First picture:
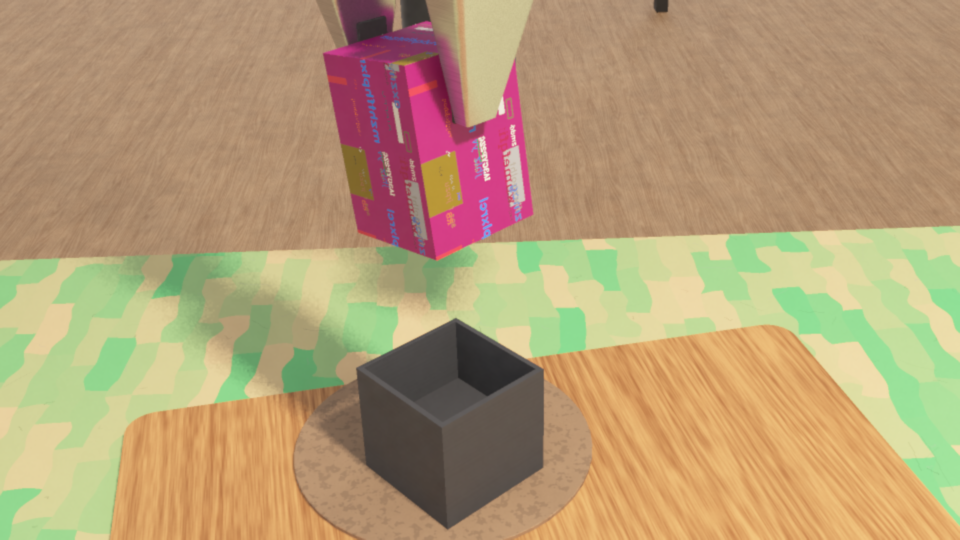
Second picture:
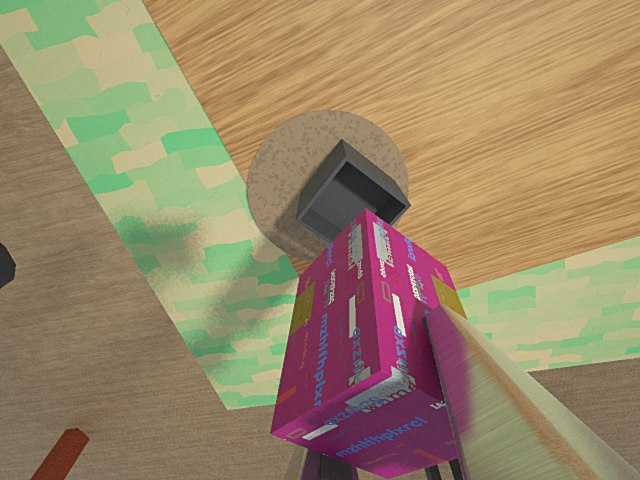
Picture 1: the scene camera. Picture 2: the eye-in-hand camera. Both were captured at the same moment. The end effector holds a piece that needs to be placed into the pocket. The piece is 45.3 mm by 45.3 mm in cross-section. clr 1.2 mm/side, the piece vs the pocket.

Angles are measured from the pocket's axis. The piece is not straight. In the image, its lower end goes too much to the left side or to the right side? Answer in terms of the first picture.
right

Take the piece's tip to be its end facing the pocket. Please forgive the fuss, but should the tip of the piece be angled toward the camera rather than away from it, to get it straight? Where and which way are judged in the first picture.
No

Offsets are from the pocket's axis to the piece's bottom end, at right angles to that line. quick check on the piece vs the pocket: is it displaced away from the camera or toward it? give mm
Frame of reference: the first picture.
toward the camera, 2.3 mm

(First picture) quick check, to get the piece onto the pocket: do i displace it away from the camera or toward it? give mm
away from the camera, 2.3 mm

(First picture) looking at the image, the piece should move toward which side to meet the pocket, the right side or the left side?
the left side
